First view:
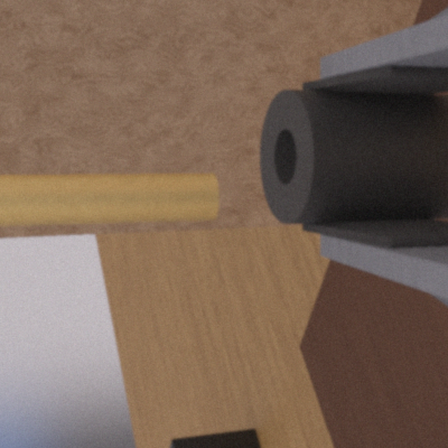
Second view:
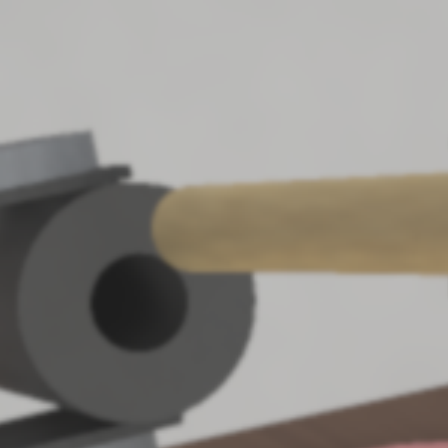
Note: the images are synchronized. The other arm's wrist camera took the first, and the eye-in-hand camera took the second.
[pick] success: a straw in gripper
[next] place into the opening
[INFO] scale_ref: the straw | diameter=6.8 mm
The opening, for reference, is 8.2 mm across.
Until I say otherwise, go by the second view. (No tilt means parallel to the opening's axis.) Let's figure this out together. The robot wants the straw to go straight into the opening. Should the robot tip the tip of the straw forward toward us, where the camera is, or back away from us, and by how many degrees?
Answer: Back away from us, 5 degrees.
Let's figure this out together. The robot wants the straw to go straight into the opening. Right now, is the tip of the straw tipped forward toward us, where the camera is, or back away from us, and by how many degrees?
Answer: Forward toward us, 5 degrees.
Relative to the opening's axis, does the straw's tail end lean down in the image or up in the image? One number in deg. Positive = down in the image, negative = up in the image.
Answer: -1
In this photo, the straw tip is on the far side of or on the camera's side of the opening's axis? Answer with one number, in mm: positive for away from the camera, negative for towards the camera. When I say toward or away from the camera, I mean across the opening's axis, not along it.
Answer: 0.9
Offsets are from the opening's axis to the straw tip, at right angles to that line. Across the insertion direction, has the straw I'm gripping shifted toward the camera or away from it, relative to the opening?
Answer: It has shifted away from the camera.
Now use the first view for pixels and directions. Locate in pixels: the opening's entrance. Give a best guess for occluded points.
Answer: (285, 156)
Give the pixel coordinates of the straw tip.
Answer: (212, 196)
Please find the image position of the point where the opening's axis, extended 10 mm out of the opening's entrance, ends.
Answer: (220, 156)
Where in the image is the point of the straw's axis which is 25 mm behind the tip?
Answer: (30, 200)
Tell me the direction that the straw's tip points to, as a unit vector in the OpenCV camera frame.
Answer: [0.92, 0.00, 0.40]
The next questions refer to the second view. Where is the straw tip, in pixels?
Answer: (193, 228)
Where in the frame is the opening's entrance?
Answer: (139, 302)
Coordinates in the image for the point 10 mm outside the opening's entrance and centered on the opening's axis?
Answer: (174, 307)
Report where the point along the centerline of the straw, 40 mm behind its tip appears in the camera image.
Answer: (416, 224)
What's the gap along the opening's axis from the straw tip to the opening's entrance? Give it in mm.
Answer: 10.1 mm
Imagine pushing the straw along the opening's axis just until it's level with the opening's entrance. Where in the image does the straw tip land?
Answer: (157, 226)
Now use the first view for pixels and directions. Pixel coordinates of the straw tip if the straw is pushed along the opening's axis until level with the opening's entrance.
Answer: (277, 195)
